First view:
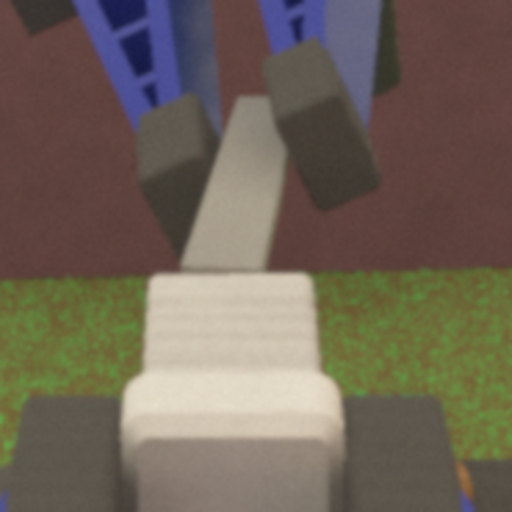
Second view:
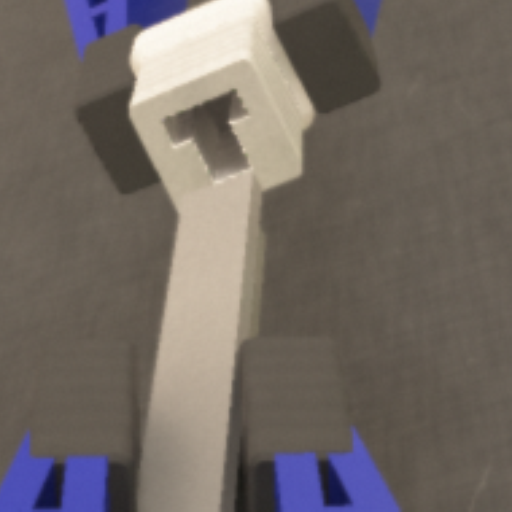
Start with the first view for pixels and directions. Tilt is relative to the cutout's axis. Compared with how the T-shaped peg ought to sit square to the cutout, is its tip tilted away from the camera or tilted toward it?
Toward it
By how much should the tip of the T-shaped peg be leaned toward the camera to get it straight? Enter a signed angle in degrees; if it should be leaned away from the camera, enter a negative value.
-10°
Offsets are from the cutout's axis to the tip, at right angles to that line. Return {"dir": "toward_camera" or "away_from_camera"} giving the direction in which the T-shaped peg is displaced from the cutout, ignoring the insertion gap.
{"dir": "away_from_camera"}
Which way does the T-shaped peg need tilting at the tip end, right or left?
Right
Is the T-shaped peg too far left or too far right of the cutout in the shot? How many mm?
Left, 1.0 mm
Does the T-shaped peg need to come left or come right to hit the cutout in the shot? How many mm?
Right, 1.0 mm
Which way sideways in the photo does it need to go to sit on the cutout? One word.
right
